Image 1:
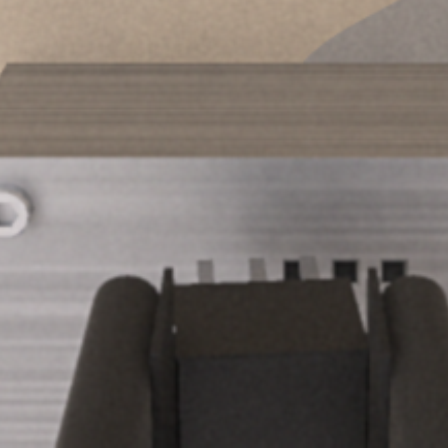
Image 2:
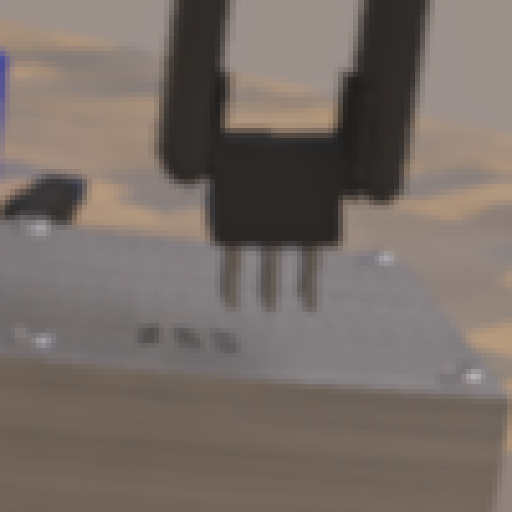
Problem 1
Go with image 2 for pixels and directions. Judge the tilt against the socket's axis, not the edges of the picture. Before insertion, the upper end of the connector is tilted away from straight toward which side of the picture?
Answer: Left

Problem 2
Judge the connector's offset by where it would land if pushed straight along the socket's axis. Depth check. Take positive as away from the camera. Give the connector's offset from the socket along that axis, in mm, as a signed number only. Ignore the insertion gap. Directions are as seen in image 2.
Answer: -3.0

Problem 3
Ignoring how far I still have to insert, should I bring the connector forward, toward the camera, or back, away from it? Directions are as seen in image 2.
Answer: I should bring it back.

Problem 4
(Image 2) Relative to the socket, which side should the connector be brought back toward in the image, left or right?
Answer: Left

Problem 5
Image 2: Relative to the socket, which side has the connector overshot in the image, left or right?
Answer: Right
